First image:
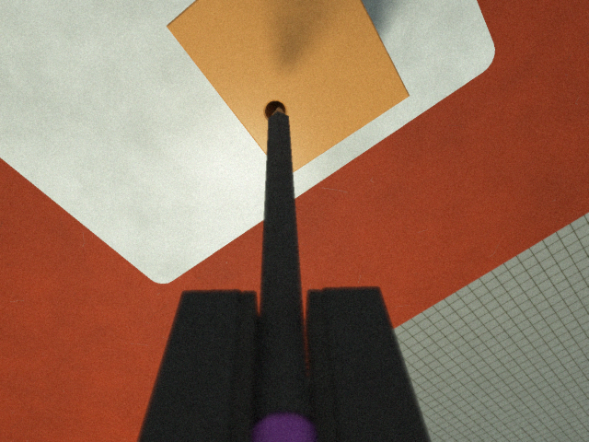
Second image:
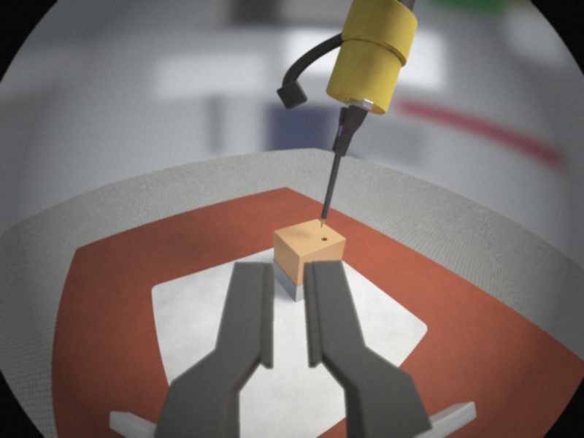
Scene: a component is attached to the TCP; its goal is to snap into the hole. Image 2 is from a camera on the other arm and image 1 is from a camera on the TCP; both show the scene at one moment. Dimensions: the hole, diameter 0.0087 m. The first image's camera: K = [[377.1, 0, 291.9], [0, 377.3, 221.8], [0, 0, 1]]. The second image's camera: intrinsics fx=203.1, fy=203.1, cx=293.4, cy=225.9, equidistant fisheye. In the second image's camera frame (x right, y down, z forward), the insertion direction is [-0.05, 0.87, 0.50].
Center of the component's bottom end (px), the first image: (278, 107)
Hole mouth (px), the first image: (275, 111)
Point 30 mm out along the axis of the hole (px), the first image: (276, 134)
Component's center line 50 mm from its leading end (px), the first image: (279, 175)
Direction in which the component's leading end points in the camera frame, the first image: [-0.03, -0.60, 0.80]
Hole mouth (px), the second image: (324, 238)
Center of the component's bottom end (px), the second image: (321, 227)
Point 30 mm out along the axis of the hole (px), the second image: (326, 218)
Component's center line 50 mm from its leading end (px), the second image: (330, 191)
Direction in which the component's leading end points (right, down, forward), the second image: [-0.15, 0.85, 0.51]
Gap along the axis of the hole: 16.1 mm
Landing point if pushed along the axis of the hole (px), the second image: (319, 238)
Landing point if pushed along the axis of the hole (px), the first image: (277, 97)

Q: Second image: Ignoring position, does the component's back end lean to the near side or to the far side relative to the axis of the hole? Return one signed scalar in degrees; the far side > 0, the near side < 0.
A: 0

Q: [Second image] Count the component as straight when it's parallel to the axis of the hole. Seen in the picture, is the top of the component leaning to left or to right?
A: right

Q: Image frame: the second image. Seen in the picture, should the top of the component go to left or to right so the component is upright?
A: left
